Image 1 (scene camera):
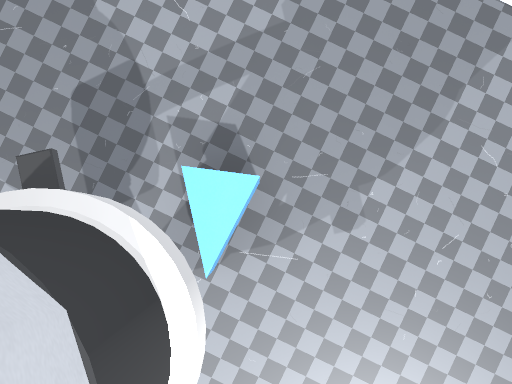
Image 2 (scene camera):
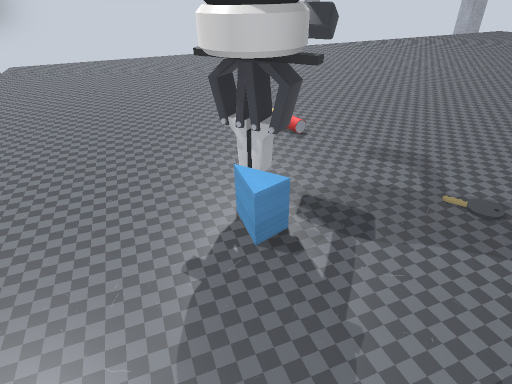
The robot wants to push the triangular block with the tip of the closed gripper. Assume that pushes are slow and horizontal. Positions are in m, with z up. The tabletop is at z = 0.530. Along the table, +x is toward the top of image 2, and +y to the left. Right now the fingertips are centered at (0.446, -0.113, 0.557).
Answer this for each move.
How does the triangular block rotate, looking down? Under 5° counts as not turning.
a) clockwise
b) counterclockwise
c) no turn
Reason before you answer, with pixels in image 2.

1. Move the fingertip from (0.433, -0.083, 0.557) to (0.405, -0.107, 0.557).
Center of mass: (259, 203)
Path: (220, 174) to (247, 190)
The line of the push goes through the center of mass.
That leaves almost no lever to turn it.
Answer: c
